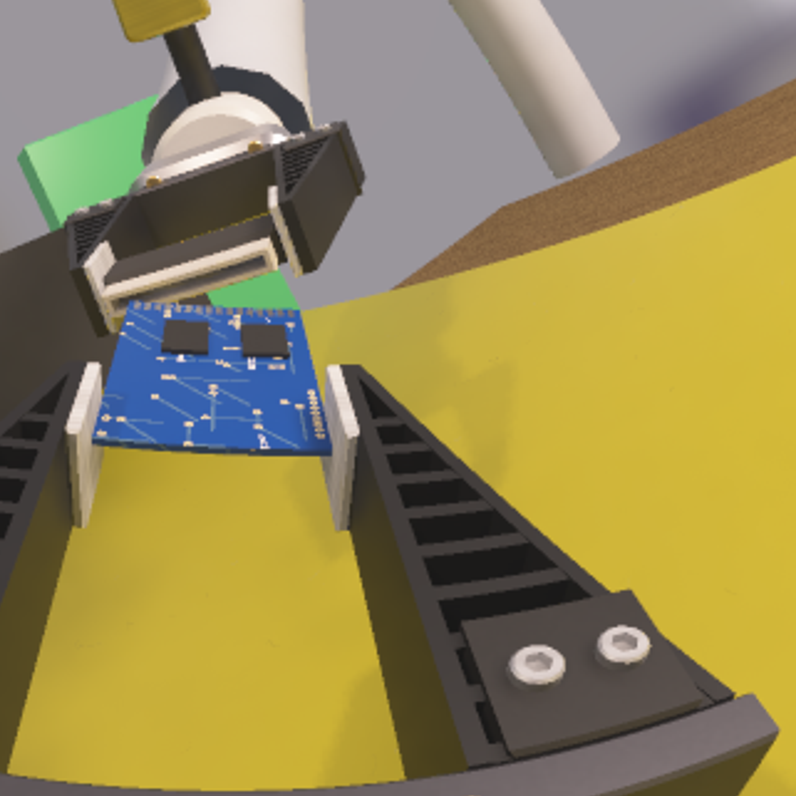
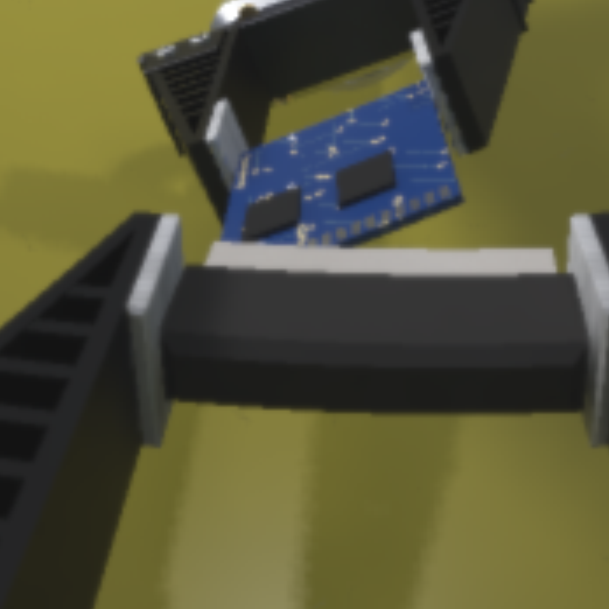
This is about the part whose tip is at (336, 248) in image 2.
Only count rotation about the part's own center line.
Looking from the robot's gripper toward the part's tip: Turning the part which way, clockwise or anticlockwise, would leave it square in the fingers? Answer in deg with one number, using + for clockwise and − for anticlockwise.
-2.5

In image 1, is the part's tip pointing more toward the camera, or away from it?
away

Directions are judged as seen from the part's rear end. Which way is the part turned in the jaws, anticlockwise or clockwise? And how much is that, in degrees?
2.5° clockwise

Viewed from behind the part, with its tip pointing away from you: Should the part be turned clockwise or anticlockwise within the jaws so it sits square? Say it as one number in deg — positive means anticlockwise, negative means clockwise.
2.5

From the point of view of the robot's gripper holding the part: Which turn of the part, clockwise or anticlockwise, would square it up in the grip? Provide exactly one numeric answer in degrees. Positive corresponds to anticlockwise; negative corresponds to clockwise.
2.5
